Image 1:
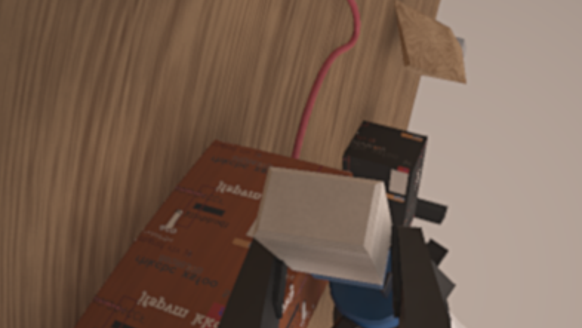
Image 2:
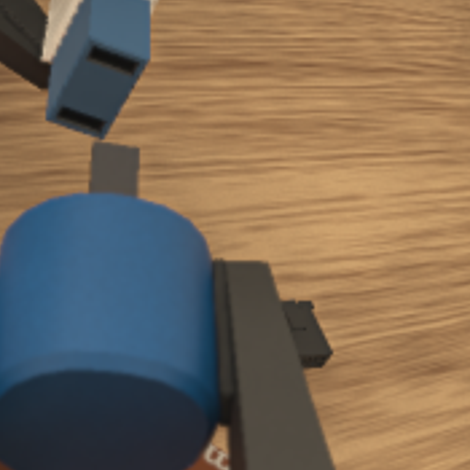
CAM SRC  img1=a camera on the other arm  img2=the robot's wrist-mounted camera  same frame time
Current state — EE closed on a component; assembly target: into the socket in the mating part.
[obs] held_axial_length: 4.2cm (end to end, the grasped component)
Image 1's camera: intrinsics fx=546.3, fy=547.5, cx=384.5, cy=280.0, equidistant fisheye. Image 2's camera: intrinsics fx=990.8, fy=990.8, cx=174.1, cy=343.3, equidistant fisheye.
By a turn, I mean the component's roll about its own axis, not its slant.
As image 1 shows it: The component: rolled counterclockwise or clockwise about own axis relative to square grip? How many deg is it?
12.0° counterclockwise
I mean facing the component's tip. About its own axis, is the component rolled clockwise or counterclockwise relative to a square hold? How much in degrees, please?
12.0° counterclockwise
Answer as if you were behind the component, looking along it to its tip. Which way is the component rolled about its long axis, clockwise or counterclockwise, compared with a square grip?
Clockwise
